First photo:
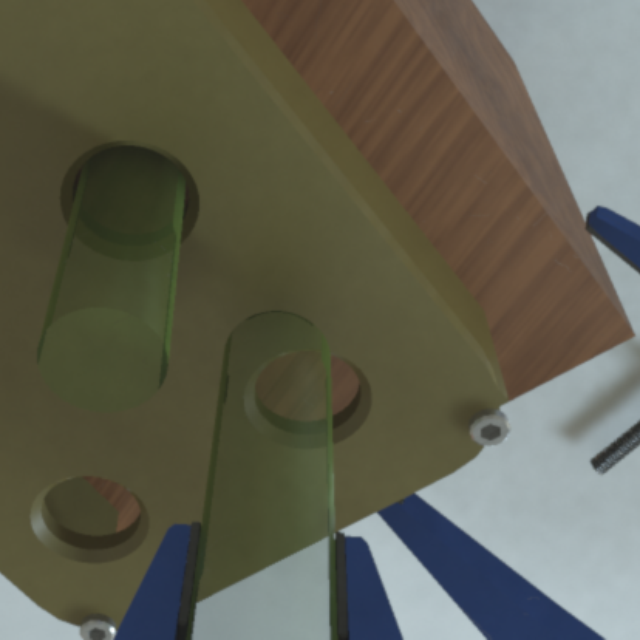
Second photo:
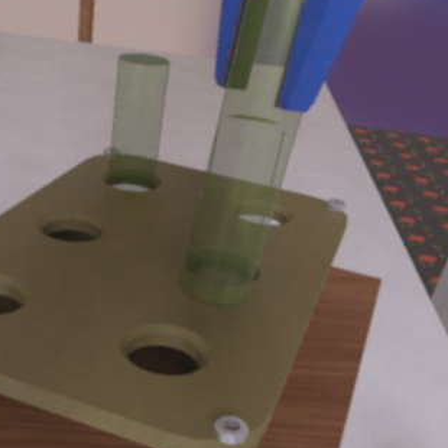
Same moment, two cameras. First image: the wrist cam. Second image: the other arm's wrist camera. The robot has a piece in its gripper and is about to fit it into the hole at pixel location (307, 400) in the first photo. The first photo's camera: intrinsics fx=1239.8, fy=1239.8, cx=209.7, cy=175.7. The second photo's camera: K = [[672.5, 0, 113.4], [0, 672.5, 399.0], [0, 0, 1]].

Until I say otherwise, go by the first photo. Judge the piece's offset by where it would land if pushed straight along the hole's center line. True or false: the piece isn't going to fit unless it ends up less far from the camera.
False

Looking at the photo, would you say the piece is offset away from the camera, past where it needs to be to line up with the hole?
No

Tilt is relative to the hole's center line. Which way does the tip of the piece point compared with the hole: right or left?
Right

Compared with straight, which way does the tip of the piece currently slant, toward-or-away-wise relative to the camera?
Away from the camera

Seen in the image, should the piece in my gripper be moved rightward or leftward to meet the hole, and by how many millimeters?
Rightward, 4.2 mm
